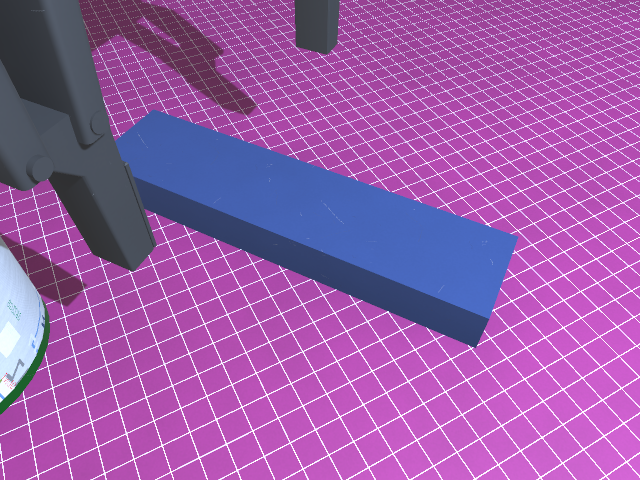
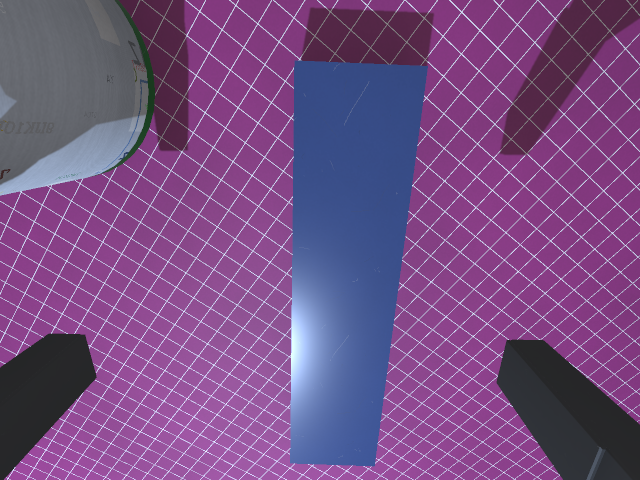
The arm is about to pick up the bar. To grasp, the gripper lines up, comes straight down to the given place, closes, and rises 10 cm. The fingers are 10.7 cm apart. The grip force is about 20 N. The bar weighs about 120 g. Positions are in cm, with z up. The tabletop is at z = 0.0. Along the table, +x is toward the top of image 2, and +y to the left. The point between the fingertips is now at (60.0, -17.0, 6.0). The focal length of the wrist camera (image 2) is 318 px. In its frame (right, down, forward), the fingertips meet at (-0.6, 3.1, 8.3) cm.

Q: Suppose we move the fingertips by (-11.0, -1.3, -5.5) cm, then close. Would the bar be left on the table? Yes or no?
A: Yes

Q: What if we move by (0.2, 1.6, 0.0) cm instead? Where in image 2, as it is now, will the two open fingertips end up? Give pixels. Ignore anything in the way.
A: (28, 350) and (438, 356)

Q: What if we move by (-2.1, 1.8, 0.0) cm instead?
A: (45, 417) and (422, 422)

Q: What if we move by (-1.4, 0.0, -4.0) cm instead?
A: (170, 317) and (439, 320)

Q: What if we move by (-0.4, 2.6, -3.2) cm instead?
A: (82, 306) and (379, 310)
